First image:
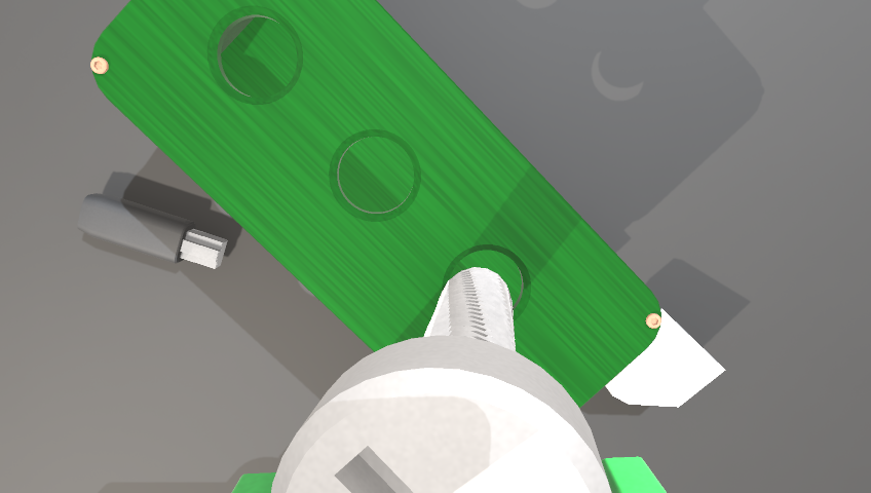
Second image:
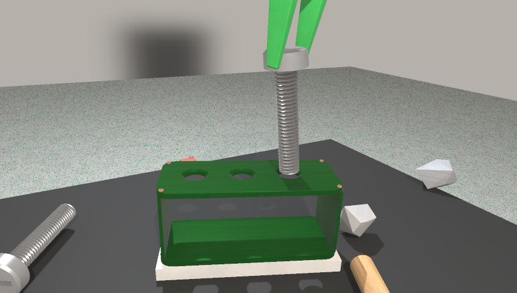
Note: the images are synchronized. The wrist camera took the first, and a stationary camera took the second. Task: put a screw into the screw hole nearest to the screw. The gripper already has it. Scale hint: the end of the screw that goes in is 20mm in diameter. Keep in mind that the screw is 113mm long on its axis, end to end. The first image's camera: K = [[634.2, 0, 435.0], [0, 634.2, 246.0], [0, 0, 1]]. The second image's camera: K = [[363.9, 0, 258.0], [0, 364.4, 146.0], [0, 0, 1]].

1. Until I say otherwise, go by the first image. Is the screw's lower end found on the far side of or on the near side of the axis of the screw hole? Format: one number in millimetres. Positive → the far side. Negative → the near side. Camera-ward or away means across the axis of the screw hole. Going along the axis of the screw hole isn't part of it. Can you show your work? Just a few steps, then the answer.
The first image: tip at [476, 301], screw hole at [486, 288]
The second image: tip at [289, 170], screw hole at [288, 173]
Let g be the gap along the axis, d the offset away from the first image's camera, and s the offset to the right in the first image
s ≈ -3.8 mm
In the first image it looks 2.5 mm out along the axis: 0.26 g + 0.96 d + 0.04 s = 2.5
In the second image it looks 2.6 mm out along the axis: 0.91 g - 0.1 d + 0.4 s = 2.6
Solving: g = 4.7 mm, d = 1.5 mm
So: 1.5

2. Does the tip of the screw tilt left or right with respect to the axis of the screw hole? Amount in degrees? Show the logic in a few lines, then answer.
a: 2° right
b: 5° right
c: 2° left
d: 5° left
Tip at [476, 301]
50 mm back along its center line: [467, 357]
If it were straight, that would be at [494, 367]
The difference has a component of 22.9 px left
At about 4.93 px/mm, that's 22.9 / 4.93 = 4.6 mm
Its tail end leans asin(4.6 / 50) = 5° that way, so its tip points right
So: b

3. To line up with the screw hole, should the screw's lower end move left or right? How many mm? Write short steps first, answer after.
Tip at [476, 301], screw hole at [486, 288]
Gap along the axis ≈ 4.7 mm
Pushed straight in, it lands at [475, 296]
Its miss has a component of 13.4 px left
Scale that way ≈ 3.48 px/mm
Offset = 13.4 / 3.48 = 3.9 mm
So: right, 3.9 mm

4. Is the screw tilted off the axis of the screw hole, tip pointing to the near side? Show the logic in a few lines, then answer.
Tip at [476, 301]
50 mm back along its center line: [467, 357]
If it were straight, that would be at [494, 367]
The difference has a component of 16.7 px to the near side
At about 4.68 px/mm, that's 16.7 / 4.68 = 3.6 mm
Its tail end leans asin(3.6 / 50) = 4° that way, so its tip points to the far side
So: no
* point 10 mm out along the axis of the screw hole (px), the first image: [490, 297]
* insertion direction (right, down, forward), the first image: [-0.01, -0.18, 0.98]
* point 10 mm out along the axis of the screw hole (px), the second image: [289, 163]
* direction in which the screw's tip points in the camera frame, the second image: [0.06, 0.91, 0.41]
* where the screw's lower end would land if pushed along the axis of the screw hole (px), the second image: [289, 174]

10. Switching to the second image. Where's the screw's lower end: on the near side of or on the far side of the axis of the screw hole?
near side

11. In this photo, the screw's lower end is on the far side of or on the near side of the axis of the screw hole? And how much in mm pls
near side, 4.1 mm
